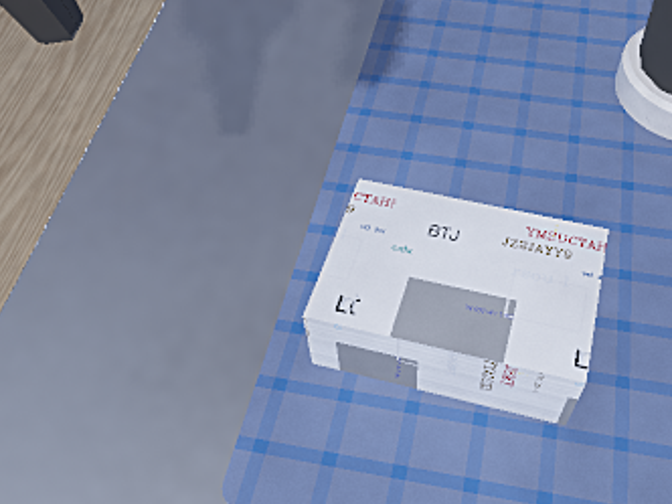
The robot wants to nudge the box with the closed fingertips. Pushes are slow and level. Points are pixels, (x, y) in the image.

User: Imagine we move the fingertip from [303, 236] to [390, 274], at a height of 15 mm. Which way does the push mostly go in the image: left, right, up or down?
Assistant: right

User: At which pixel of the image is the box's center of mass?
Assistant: [458, 297]

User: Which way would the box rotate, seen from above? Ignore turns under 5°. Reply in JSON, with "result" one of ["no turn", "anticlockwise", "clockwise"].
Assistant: {"result": "no turn"}
